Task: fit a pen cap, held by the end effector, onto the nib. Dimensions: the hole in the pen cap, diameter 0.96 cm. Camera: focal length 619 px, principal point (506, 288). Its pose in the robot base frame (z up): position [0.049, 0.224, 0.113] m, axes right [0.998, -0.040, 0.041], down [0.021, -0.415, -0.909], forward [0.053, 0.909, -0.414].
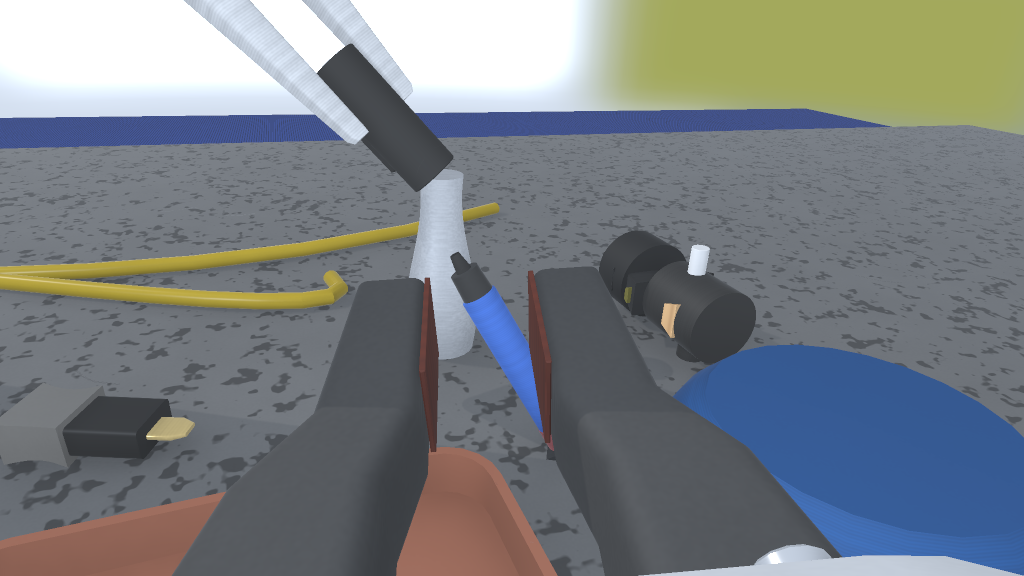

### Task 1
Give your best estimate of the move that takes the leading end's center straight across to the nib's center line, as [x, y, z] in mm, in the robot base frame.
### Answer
[-4.6, -4.1, -2.3]
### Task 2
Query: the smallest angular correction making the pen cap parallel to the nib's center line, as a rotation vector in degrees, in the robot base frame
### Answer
[-1, 13, -2]
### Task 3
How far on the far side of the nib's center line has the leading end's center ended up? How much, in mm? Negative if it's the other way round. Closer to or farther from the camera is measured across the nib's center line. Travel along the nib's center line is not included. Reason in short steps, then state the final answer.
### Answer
Leading end at (435, 174), nib at (454, 254)
Gap along the axis ≈ 19.0 mm
Pushed straight on, it lands at (473, 240)
Its miss has a component of 2.6 px farther from the camera
Scale that way ≈ 0.85 px/mm
Offset = 2.6 / 0.85 = 3.1 mm
Answer: 3.1
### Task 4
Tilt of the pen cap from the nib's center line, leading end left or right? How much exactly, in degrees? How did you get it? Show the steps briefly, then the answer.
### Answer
Leading end at (435, 174)
30 mm back along its center line: (345, 77)
If it were straight, that would be at (368, 60)
The difference has a component of 28.7 px left
At about 4.32 px/mm, that's 28.7 / 4.32 = 6.6 mm
Its tail end leans asin(6.6 / 30) = 13° that way, so its leading end points right
Answer: 13 degrees right
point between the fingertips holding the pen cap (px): (384, 117)
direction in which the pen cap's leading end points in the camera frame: [0.66, 0.70, 0.28]
